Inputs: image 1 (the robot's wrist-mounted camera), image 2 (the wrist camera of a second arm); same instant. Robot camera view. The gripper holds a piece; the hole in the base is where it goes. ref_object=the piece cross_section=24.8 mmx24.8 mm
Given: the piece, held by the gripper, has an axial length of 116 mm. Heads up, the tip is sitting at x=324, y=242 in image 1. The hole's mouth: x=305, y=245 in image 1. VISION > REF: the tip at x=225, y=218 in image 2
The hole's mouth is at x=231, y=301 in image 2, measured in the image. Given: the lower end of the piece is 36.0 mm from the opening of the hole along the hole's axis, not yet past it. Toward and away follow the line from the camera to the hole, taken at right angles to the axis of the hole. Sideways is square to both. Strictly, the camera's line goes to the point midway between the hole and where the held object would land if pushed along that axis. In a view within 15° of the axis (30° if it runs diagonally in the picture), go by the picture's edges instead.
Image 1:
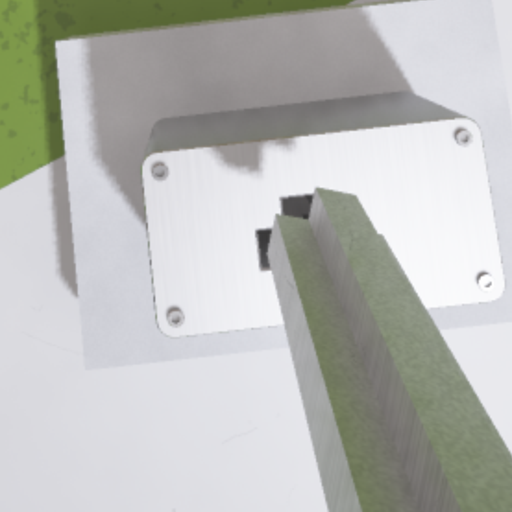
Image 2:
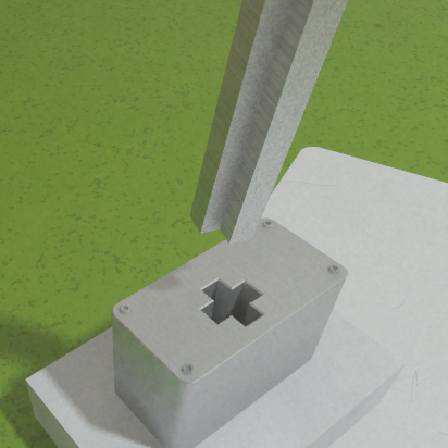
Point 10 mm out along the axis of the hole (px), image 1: x=311, y=257
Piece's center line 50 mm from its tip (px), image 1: x=379, y=379
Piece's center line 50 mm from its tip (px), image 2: x=263, y=99
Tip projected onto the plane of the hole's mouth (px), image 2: x=213, y=285
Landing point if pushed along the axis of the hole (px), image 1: x=302, y=202

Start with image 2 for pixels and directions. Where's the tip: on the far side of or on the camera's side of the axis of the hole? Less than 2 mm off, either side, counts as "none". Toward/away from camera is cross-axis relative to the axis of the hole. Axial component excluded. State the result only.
Far side

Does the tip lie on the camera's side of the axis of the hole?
No

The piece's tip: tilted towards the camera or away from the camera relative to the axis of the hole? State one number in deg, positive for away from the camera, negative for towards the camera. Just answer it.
4.8

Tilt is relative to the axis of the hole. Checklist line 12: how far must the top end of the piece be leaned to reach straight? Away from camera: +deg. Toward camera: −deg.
4.8°

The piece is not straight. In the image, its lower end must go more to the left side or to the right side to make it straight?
right

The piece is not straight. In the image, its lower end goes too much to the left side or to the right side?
left

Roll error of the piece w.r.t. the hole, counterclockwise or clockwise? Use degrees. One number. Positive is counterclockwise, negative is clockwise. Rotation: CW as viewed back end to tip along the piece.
-17.6

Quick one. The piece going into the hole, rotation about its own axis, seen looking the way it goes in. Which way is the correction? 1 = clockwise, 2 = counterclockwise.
2
